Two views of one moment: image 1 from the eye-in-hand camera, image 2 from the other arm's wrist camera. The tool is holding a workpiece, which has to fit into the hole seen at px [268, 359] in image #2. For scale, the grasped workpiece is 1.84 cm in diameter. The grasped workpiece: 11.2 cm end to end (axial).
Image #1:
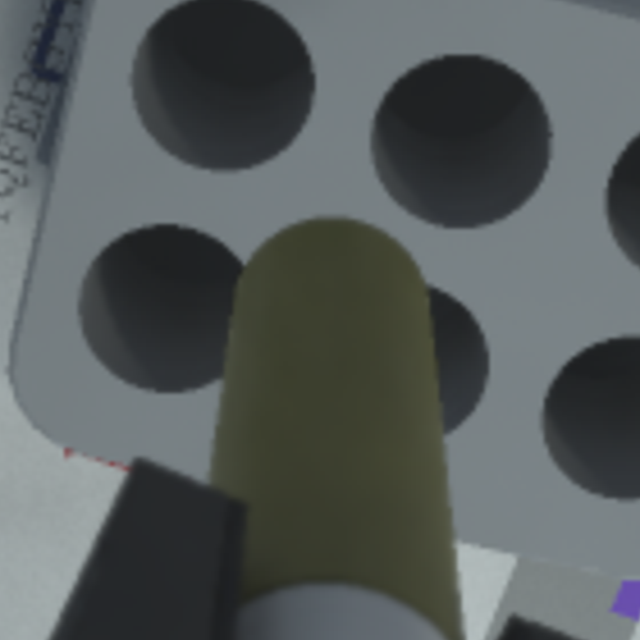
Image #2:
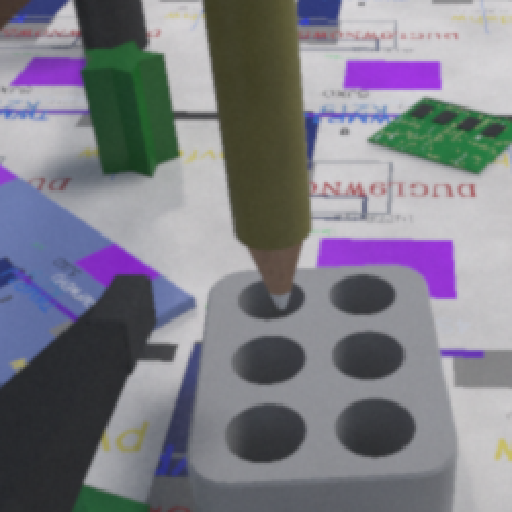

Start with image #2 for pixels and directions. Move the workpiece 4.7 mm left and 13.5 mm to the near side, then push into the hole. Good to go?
Not yet. That move goes the wrong way. Move the workpiece 4.7 mm left and 13.5 mm to the far side. Then slide it straight in.
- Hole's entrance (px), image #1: (461, 142)
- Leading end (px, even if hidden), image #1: (332, 237)
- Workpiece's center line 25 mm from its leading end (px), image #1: (331, 316)
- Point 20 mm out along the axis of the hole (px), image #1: (466, 191)
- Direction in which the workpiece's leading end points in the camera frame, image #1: [-0.05, -0.25, 0.97]
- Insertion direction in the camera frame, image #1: [-0.03, -0.26, 0.96]
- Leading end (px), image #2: (281, 307)
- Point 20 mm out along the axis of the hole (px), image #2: (263, 303)
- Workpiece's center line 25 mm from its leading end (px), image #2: (272, 222)
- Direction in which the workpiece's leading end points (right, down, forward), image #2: [0.02, 0.79, 0.62]
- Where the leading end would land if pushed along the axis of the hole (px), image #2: (289, 390)
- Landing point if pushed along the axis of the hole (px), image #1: (339, 162)

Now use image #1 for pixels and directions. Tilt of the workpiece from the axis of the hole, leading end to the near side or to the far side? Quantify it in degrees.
Far side, 1°
